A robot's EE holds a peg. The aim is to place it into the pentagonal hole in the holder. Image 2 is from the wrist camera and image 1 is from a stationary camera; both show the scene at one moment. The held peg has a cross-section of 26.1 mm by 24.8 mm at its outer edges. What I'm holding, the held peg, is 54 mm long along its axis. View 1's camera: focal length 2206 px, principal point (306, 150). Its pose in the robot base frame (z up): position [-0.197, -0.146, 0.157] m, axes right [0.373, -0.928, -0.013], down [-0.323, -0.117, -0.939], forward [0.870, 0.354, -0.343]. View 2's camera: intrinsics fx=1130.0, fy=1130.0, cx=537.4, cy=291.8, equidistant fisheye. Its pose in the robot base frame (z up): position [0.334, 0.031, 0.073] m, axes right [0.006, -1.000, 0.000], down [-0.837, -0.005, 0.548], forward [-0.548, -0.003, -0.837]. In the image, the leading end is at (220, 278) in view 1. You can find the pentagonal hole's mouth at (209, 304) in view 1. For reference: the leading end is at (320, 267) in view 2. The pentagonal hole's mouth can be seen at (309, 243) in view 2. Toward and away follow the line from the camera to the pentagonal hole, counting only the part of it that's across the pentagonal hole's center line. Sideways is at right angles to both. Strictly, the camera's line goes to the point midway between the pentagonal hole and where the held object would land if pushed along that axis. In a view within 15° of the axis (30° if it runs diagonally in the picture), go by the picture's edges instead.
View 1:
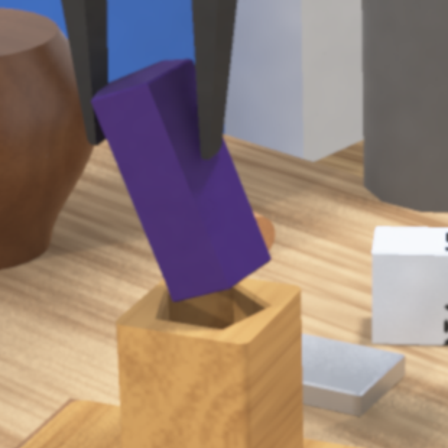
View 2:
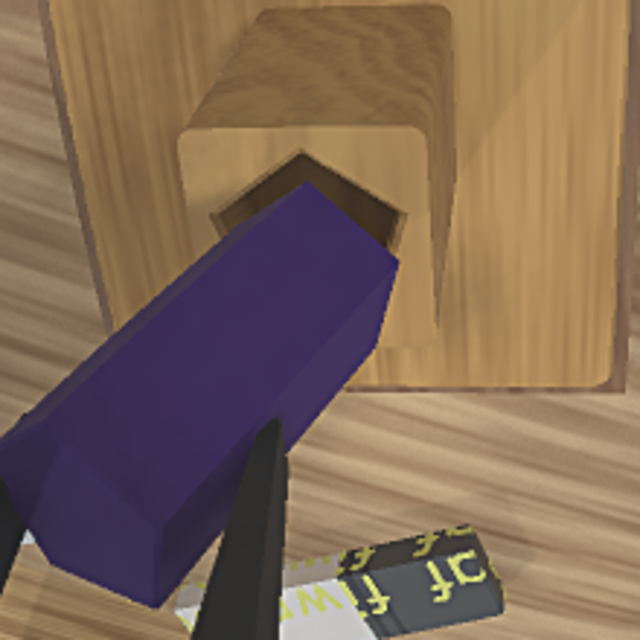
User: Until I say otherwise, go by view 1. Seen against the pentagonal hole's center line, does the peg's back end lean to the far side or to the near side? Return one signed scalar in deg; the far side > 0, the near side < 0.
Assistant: 9

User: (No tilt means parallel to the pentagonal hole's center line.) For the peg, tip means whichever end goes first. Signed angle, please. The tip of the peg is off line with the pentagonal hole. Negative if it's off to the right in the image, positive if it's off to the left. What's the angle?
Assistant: -20°

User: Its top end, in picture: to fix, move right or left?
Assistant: right

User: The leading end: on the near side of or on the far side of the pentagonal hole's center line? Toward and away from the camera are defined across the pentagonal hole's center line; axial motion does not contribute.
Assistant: near side
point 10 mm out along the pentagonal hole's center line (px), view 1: (208, 267)
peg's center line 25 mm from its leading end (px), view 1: (182, 185)
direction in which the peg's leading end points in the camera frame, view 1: [0.36, 0.91, 0.20]
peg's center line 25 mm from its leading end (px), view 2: (218, 370)
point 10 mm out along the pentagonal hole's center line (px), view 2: (297, 280)
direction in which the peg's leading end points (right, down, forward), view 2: [0.36, -0.52, 0.77]
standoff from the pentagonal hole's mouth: 7 mm
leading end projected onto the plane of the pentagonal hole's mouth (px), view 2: (328, 240)
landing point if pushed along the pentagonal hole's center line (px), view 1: (220, 305)

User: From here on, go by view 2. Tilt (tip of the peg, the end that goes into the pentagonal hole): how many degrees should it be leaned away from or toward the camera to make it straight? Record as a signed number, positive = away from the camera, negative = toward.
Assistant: 9°

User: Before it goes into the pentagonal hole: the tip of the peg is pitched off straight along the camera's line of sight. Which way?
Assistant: Toward the lens
